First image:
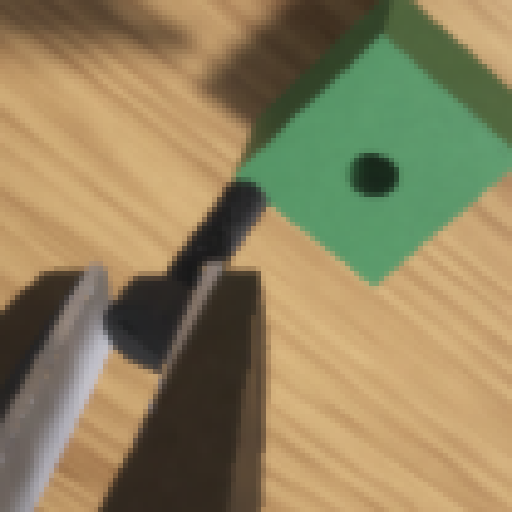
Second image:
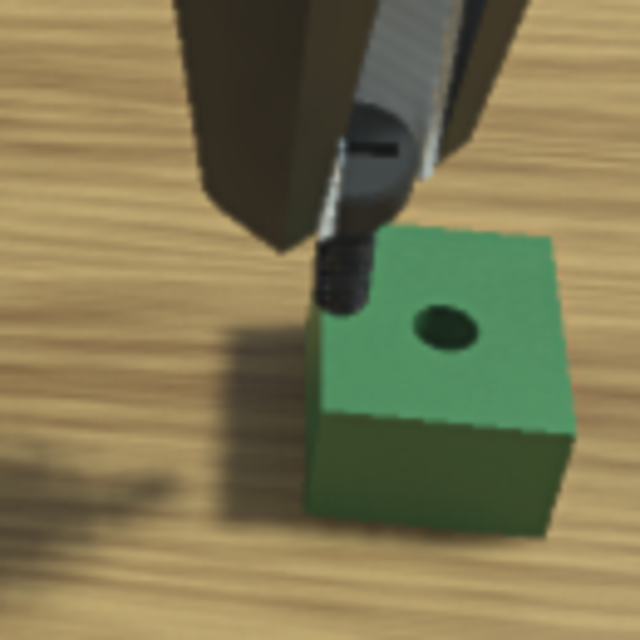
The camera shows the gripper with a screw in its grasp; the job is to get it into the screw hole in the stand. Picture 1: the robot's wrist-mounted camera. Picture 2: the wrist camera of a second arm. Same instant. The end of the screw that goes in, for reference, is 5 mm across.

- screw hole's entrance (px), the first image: (373, 175)
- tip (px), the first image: (247, 195)
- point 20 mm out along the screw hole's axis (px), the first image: (349, 276)
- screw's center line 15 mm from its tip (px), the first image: (181, 290)
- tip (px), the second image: (340, 293)
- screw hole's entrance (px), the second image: (445, 328)
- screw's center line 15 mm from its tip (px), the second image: (349, 199)
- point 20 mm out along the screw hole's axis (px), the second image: (484, 158)
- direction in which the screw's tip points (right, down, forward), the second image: [0.11, 0.52, 0.85]
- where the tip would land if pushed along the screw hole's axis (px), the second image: (327, 368)
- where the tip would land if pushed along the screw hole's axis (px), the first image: (263, 152)
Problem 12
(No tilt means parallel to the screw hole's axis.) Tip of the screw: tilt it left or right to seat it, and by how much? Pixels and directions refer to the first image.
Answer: Left by 11.6°
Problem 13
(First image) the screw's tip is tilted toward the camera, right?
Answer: yes
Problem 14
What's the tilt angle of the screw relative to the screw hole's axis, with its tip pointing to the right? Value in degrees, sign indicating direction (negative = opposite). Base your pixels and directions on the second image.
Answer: 1.6
